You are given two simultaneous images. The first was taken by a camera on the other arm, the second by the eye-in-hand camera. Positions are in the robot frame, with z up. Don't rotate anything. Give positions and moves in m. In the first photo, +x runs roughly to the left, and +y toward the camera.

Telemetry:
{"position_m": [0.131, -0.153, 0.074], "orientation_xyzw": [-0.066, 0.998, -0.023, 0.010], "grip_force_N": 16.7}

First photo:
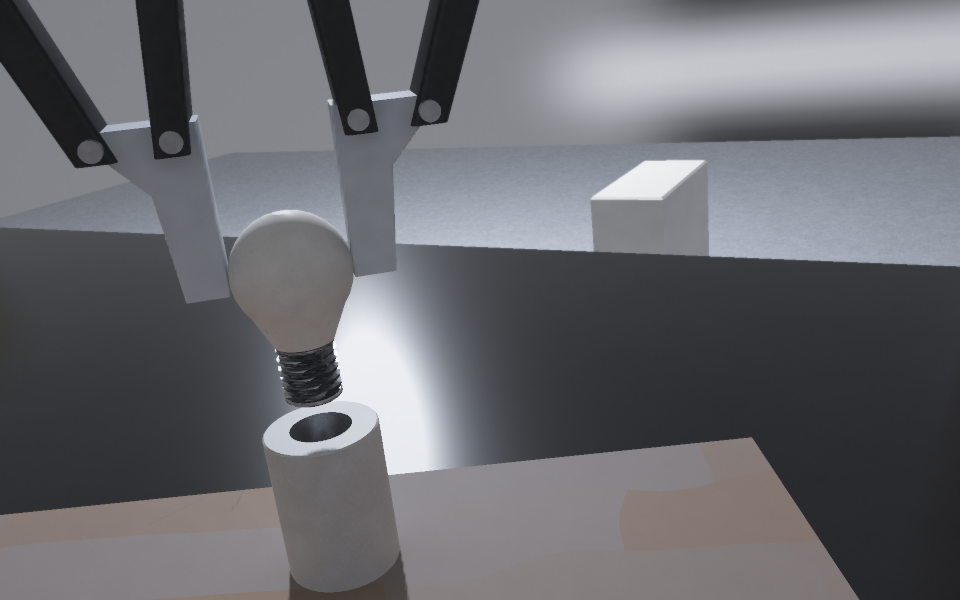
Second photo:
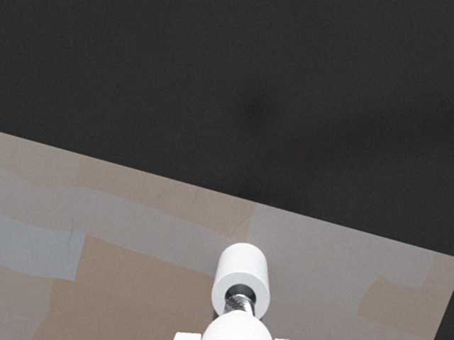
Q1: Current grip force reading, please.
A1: 16.7 N

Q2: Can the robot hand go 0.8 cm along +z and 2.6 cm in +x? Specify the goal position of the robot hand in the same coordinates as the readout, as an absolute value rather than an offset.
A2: [0.157, -0.153, 0.082]
